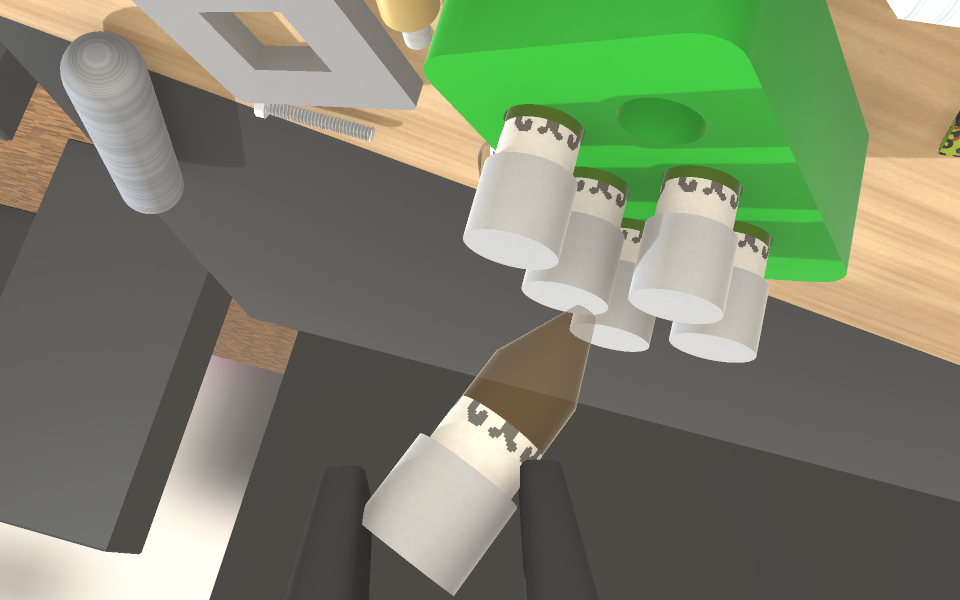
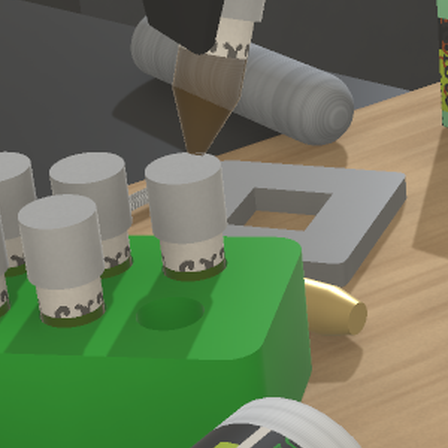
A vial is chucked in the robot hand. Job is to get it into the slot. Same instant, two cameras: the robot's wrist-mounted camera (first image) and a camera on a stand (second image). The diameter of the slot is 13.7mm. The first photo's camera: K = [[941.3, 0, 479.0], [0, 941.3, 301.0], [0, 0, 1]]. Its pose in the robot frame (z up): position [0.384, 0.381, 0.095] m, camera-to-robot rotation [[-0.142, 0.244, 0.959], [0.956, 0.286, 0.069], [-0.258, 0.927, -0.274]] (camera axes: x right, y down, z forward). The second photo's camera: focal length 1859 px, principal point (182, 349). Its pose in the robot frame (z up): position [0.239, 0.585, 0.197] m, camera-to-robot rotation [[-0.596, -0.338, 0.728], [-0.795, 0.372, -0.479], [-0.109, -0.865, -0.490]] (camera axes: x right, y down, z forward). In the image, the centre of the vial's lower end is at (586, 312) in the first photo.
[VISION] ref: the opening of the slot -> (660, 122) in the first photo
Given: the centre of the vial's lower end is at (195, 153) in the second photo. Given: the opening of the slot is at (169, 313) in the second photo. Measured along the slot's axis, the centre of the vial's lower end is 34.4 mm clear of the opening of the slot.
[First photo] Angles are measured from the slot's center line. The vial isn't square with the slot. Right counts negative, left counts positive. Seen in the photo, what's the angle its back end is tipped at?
22°

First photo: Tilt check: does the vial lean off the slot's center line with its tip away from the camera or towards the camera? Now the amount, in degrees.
2° away

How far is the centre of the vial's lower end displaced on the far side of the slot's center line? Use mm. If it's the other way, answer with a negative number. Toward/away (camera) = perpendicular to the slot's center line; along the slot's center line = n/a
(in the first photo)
-8.1

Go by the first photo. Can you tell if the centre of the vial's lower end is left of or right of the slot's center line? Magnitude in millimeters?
4.0 mm left
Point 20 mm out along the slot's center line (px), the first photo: (632, 242)
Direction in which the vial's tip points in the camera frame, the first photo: [0.60, -0.76, 0.24]
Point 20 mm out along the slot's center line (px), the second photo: (158, 222)
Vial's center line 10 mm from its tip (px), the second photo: (204, 100)
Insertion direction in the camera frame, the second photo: [0.11, 0.86, 0.49]
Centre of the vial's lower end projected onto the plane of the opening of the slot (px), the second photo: (214, 314)
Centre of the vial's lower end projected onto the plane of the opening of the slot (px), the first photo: (640, 89)

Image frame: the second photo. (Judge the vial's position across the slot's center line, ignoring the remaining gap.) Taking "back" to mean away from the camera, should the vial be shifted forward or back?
back

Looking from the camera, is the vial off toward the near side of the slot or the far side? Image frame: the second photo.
Near side
